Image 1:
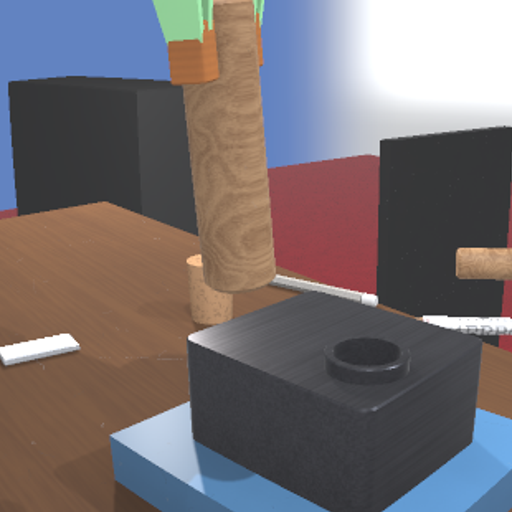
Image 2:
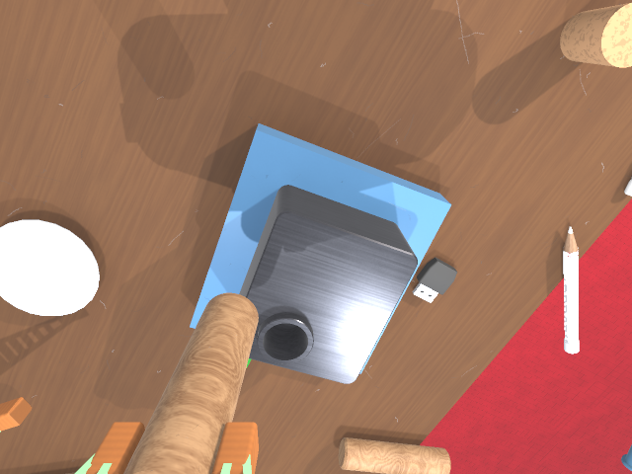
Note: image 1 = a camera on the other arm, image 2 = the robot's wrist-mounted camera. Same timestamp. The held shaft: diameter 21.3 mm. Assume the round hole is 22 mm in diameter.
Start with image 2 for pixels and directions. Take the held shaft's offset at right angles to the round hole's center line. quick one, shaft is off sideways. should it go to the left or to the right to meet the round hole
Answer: to the right
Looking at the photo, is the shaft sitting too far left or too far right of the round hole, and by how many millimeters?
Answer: Too far left, 24.1 mm
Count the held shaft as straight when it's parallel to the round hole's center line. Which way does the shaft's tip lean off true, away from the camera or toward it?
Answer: Away
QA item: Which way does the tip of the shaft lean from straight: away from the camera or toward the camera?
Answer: The tip leans 2° away from the camera.
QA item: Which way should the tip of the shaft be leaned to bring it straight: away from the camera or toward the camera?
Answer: The tip should be leaned 2° toward the camera.
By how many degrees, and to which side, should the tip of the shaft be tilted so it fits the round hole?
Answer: 5° to the left
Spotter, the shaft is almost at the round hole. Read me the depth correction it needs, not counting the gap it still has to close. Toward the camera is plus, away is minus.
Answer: -31.1 mm
